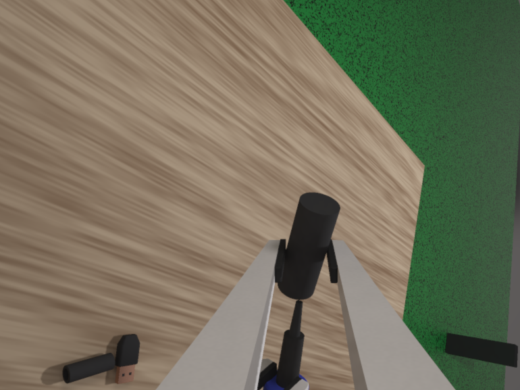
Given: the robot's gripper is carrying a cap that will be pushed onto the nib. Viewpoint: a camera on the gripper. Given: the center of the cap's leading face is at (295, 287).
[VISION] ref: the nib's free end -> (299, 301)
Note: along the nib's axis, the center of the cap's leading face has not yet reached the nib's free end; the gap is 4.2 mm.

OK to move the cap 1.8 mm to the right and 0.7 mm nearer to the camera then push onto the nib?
Not yet. Tilt the cap's rear end 6 degrees to the left and 18 degrees further from the camera, pivoting on its leading end. Then make that move, and slide it straight on.

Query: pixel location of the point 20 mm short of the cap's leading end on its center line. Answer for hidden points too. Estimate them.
(311, 233)

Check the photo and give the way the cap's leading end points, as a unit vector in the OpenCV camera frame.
[-0.22, 0.86, 0.45]

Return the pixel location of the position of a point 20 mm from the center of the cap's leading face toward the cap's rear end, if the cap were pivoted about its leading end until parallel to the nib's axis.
(305, 223)

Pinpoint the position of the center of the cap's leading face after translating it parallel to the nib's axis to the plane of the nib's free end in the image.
(293, 299)
